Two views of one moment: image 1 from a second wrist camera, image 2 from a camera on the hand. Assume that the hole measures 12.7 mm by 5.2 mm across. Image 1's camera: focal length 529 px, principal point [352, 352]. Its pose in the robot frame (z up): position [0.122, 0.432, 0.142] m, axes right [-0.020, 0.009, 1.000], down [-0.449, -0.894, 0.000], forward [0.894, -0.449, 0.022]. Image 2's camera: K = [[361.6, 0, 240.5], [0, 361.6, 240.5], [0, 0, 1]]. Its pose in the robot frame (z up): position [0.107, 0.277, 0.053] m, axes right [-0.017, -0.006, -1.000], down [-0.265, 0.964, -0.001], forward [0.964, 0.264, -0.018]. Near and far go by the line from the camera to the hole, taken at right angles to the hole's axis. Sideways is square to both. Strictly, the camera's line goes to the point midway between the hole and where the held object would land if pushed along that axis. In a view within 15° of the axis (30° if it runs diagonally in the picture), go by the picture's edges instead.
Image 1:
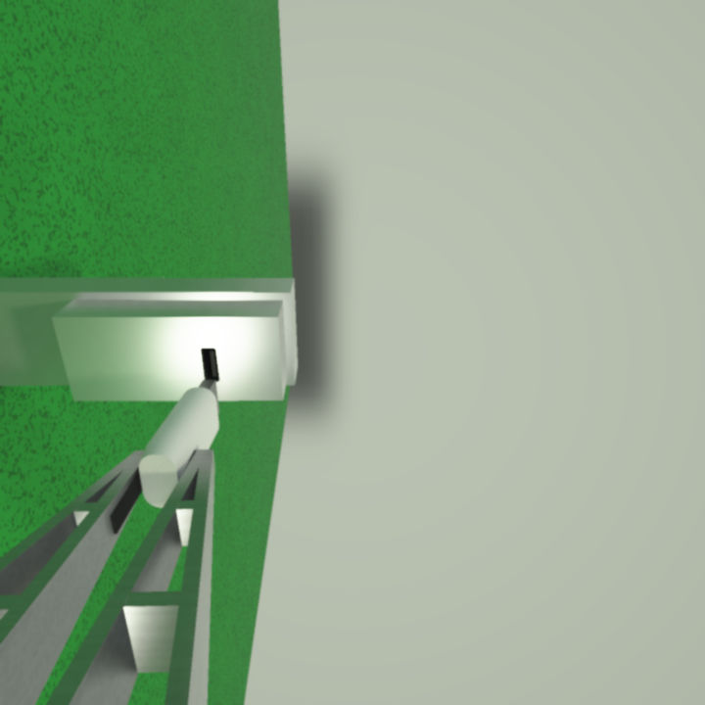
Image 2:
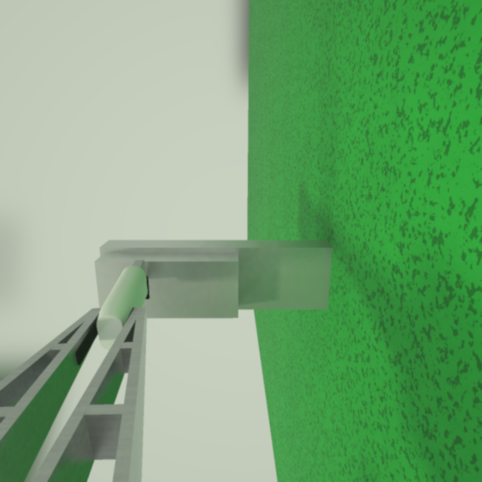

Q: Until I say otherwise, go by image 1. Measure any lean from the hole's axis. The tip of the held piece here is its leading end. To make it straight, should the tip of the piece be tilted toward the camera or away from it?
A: The tip should be tilted 5° toward the camera.

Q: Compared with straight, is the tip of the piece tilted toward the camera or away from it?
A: The tip is tilted 5° away from the camera.

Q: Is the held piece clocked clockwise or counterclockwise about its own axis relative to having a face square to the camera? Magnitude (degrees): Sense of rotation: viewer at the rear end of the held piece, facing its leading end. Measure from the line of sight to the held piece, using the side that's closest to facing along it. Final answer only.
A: counterclockwise, 33 degrees

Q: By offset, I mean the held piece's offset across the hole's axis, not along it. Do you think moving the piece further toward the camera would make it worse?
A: No

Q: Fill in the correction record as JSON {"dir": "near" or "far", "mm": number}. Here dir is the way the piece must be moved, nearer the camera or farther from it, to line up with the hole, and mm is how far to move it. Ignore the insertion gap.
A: {"dir": "near", "mm": 9.2}

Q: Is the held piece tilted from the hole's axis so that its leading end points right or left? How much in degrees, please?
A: right, 4 degrees

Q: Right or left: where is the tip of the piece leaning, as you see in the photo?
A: right

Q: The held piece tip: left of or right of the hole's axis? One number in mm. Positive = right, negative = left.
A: 4.4

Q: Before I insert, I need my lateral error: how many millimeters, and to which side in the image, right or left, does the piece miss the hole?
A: 4.4 mm, right

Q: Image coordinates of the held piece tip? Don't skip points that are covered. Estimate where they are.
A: [211, 396]

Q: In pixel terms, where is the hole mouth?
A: [210, 364]

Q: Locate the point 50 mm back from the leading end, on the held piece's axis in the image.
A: [159, 481]

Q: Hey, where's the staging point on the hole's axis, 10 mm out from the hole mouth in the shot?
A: [203, 379]

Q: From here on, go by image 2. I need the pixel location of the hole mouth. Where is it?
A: [143, 287]

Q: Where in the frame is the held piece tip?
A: [141, 270]

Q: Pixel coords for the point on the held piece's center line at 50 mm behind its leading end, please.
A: [111, 333]

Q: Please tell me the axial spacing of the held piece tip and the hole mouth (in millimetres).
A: 3.1 mm

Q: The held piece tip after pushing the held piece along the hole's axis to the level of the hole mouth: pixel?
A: [142, 268]

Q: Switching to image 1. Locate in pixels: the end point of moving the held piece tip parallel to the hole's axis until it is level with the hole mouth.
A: [213, 391]

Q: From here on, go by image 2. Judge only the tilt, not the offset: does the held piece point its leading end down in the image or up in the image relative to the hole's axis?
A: up

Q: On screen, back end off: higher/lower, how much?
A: Lower, 7°
